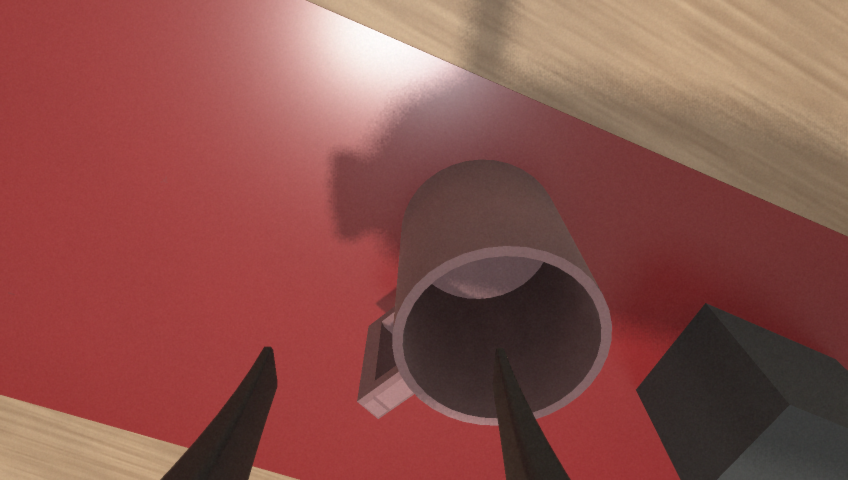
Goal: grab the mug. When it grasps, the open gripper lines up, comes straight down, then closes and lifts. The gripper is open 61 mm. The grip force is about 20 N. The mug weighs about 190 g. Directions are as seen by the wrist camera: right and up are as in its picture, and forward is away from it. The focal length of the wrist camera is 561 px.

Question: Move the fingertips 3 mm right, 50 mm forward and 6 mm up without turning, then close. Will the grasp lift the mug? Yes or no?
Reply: Yes
